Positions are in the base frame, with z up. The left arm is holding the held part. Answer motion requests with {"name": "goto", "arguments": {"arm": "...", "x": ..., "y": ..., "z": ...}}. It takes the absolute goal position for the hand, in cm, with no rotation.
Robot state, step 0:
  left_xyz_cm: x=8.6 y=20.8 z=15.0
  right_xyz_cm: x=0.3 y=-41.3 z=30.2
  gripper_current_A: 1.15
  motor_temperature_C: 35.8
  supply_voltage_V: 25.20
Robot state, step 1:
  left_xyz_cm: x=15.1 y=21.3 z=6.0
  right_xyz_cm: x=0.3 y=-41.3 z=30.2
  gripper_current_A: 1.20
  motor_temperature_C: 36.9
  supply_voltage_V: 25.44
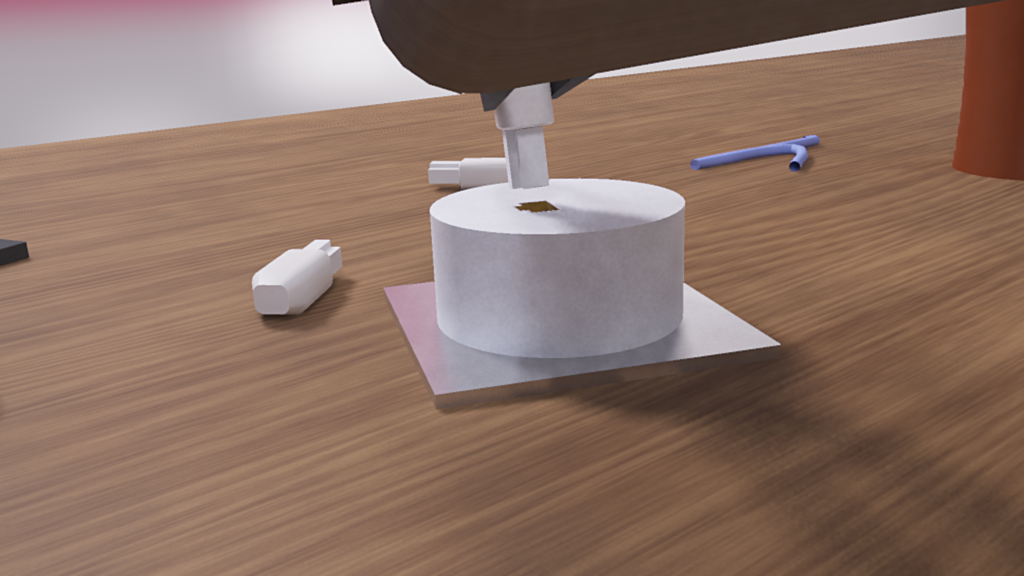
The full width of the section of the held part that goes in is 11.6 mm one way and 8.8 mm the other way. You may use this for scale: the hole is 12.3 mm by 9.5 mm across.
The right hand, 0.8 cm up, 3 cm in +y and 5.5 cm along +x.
{"name": "goto", "arguments": {"arm": "right", "x": 5.8, "y": -38.3, "z": 31.0}}

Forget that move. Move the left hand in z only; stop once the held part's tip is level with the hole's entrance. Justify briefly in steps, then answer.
Now at x=15.1 y=21.3 z=6.0
Move by x=0.0 y=0.0 z=-0.5
x: 15.1 + 0.0 = 15.1
y: 21.3 + 0.0 = 21.3
z: 6.0 - 0.5 = 5.5
Answer: {"name": "goto", "arguments": {"arm": "left", "x": 15.1, "y": 21.3, "z": 5.5}}

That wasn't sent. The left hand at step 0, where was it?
x=8.6 y=20.8 z=15.0
